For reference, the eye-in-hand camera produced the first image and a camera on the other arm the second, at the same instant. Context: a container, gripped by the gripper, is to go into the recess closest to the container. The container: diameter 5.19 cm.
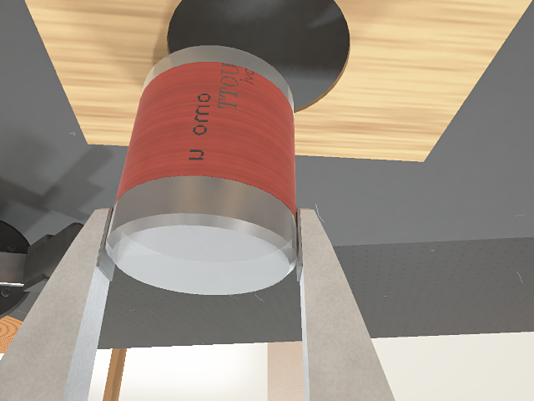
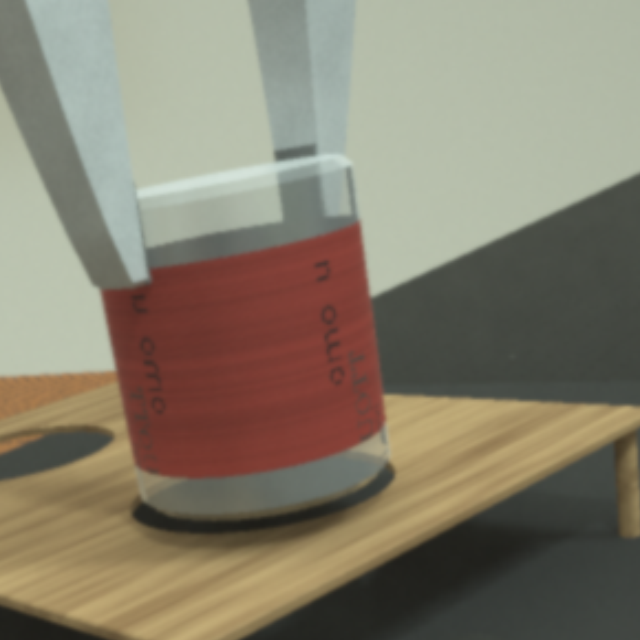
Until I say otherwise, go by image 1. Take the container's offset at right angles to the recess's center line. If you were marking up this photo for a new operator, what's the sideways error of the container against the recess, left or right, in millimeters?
Left, 12.6 mm
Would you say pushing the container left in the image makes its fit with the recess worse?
Yes
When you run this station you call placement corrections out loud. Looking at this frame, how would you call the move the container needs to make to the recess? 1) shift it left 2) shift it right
2
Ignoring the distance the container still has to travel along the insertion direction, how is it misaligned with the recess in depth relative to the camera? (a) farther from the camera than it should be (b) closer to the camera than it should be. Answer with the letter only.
a
